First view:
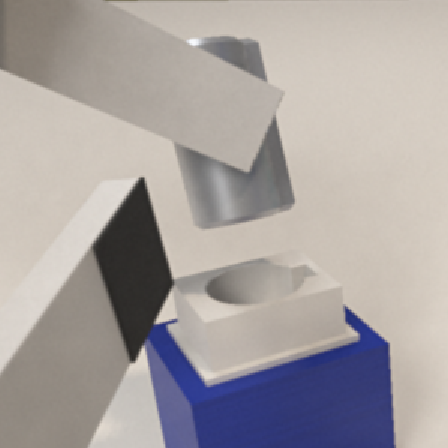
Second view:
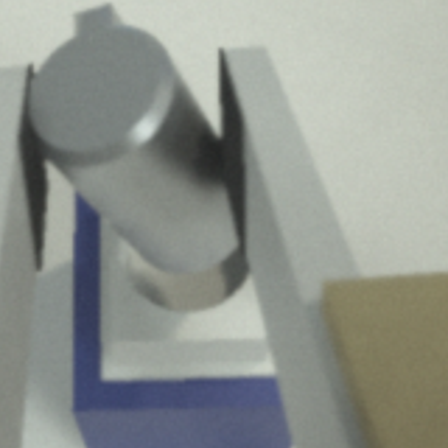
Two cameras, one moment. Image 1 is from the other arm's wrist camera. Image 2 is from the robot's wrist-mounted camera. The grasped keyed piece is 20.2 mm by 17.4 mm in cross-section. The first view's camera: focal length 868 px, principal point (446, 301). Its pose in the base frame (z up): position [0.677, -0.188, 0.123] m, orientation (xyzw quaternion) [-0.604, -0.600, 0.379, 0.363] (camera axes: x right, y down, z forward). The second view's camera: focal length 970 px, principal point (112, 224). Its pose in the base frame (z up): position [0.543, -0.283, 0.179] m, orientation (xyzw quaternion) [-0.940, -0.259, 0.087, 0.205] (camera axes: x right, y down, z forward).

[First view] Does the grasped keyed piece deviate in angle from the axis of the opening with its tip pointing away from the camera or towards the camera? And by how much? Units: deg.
Towards, 18°
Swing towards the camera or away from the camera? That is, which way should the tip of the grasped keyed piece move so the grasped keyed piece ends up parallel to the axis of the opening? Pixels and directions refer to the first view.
Away
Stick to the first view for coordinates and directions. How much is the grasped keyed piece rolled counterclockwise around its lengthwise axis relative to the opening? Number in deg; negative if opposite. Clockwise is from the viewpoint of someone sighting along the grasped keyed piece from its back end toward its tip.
+3
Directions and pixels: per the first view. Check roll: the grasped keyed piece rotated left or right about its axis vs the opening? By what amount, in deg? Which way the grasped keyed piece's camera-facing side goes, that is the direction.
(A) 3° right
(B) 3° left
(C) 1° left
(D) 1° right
A
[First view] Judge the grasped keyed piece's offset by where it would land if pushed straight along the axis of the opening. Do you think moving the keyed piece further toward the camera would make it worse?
Yes
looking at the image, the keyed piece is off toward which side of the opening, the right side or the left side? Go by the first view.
the left side
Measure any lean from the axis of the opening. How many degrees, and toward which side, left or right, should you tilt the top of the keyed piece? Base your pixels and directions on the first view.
6 degrees, right
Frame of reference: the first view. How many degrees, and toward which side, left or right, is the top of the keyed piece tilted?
6 degrees, left
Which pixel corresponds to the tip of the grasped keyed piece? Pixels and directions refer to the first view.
(239, 221)
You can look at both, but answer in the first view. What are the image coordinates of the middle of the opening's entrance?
(255, 282)
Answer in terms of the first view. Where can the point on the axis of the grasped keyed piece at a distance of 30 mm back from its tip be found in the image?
(202, 67)
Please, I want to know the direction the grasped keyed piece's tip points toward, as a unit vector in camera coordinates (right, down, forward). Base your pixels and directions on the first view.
[0.19, 0.96, 0.19]
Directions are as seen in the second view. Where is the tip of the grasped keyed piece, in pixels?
(191, 216)
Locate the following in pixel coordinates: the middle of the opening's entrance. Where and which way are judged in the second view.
(186, 248)
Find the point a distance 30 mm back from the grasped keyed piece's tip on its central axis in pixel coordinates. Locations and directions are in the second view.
(107, 108)
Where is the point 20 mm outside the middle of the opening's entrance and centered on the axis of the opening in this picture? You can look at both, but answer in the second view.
(188, 186)
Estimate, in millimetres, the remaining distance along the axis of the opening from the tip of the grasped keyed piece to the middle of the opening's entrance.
14 mm
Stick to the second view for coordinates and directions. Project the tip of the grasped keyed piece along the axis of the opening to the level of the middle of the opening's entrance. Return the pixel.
(189, 258)
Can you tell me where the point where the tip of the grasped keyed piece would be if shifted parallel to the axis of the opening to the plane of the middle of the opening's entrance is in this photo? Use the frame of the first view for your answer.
(248, 285)
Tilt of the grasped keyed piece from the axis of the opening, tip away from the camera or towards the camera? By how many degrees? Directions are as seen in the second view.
Away, 2°
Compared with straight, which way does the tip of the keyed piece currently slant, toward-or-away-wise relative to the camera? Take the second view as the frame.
Away from the camera
